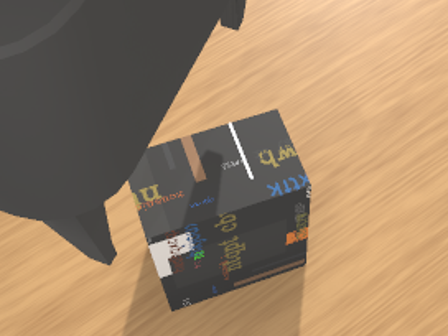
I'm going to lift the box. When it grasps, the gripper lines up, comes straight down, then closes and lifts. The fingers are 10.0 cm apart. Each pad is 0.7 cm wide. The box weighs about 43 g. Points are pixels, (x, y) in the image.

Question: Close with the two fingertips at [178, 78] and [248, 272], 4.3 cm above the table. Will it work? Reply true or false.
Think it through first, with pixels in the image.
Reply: Way in: clear.
The fingers overlap it by 3.2 cm from their tips.
Width at the pads: 3.6 cm
Once gripped, the pads press on it head-on.
Weight: about 43 g
Center of mass: [221, 215], 0.3 cm horizontally from the middle of where it's gripped
The pads can hold that.
Answer: true
